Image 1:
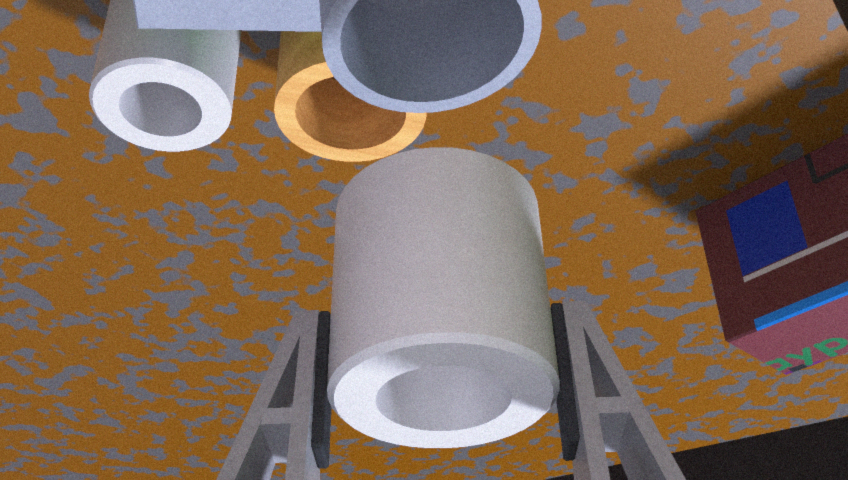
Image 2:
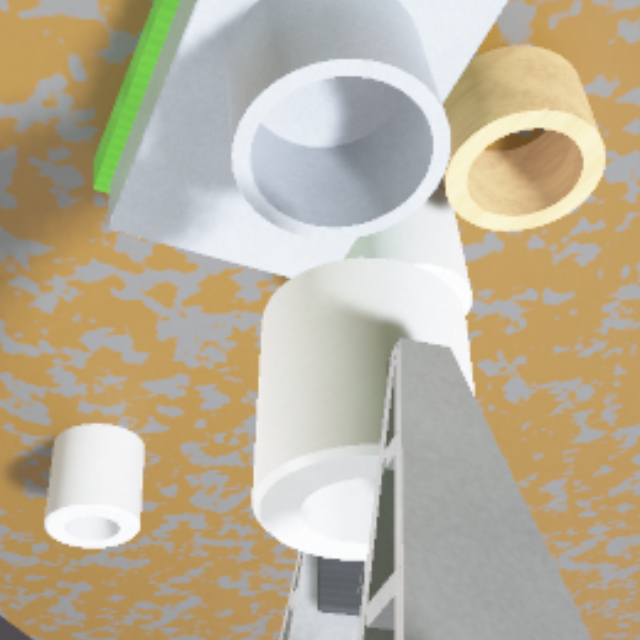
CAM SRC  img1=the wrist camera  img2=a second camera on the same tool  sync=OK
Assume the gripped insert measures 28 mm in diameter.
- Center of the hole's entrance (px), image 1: [432, 39]
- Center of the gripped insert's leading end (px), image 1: [437, 216]
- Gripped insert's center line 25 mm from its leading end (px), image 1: [442, 375]
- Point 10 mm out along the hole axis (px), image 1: [440, 86]
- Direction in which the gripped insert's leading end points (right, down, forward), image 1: [-0.02, -0.79, 0.61]
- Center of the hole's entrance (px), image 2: [342, 157]
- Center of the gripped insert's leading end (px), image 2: [363, 327]
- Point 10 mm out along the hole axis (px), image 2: [350, 197]
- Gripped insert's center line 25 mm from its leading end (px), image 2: [368, 487]
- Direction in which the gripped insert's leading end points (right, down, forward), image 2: [-0.02, -0.79, 0.61]
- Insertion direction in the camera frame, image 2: [-0.13, -0.74, 0.66]
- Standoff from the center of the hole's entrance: 33.9 mm
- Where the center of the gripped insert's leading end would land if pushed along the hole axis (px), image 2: [335, 174]
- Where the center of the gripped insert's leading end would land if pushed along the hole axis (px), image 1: [411, 41]
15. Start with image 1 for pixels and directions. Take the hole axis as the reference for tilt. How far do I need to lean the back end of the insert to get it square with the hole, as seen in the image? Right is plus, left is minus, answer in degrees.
5°
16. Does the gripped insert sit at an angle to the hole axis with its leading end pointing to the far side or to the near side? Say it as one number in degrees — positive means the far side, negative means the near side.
+5
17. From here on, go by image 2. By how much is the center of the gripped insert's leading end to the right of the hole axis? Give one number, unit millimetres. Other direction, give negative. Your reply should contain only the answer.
-1.5
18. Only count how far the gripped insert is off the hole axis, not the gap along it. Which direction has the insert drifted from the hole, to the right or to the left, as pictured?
It has drifted to the left.
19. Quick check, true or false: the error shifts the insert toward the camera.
False
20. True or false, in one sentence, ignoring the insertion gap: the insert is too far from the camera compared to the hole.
True, it is too far from the camera.
